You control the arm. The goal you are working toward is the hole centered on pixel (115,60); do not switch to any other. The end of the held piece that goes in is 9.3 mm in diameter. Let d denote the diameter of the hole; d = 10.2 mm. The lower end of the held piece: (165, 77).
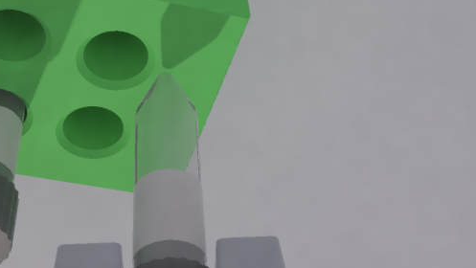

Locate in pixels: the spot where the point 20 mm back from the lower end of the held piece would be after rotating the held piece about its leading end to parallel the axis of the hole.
(168, 173)
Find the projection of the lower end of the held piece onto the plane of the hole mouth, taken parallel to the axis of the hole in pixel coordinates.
(165, 70)
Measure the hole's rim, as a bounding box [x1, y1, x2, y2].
[83, 35, 148, 85]
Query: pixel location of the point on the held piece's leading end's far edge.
(165, 82)
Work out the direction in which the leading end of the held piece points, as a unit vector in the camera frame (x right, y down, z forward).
[-0.05, -0.64, 0.77]
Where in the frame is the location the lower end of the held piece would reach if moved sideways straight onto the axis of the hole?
(115, 67)
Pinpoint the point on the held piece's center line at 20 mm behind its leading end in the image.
(167, 178)
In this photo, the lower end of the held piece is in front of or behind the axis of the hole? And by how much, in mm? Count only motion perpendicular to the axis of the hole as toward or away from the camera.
2.0 mm behind
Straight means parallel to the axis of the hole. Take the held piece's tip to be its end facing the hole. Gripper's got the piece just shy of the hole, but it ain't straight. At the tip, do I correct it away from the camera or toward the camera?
Away
